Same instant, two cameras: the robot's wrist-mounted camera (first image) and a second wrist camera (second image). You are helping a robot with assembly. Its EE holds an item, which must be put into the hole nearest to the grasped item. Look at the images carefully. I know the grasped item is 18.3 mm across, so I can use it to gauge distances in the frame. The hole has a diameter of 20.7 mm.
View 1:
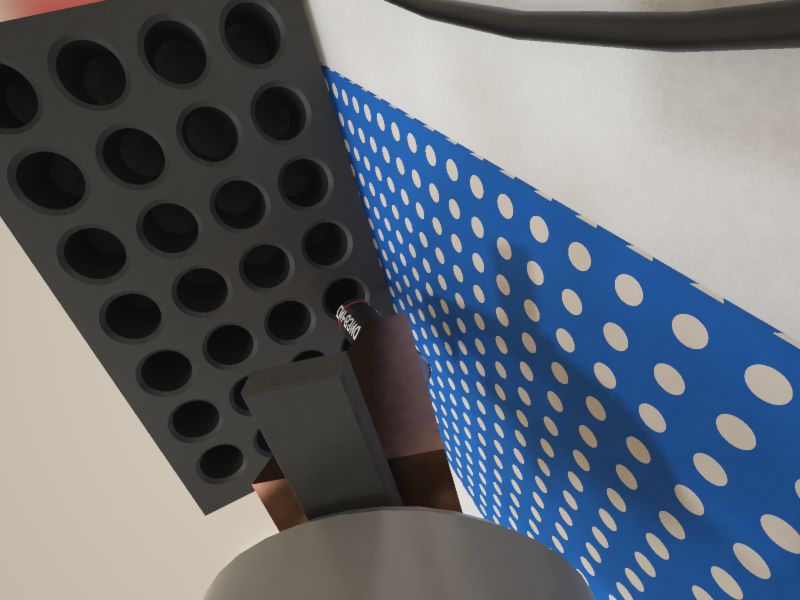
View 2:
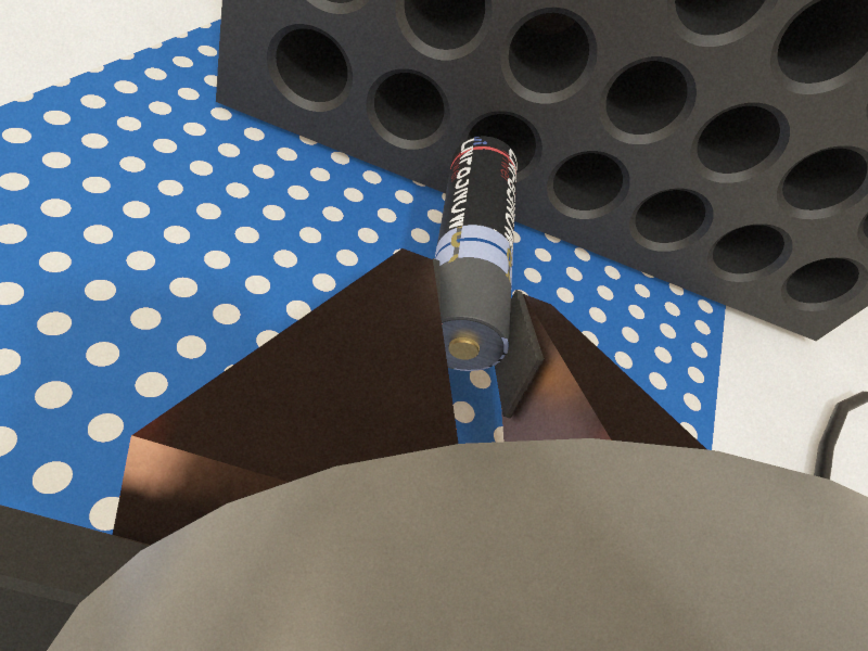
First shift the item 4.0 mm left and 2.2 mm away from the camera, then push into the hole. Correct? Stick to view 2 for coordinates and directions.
No. That move goes the wrong way. Shift the item 4.0 mm right and 2.2 mm away from the camera. Then guide it straight in.

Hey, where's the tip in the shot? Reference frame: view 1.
(354,316)

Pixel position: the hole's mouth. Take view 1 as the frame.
(346,299)

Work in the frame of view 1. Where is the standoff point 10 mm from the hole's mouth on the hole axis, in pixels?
(352,306)

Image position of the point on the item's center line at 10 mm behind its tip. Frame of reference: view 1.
(360,323)

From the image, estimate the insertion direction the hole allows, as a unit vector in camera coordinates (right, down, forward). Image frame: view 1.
[-0.38, -0.34, 0.86]

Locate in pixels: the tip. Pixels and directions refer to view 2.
(484,164)

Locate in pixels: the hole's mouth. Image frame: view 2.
(500,150)

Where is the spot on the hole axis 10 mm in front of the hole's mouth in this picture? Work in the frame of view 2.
(497,169)

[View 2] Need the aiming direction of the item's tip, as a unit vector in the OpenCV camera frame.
[0.12, -0.76, 0.64]

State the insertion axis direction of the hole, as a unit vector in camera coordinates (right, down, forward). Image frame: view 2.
[0.15, -0.74, 0.65]

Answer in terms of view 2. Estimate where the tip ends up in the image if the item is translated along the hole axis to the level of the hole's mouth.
(487,141)

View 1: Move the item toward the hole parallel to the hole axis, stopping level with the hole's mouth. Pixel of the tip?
(347,307)

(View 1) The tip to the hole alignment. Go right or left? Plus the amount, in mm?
Left, 0.3 mm
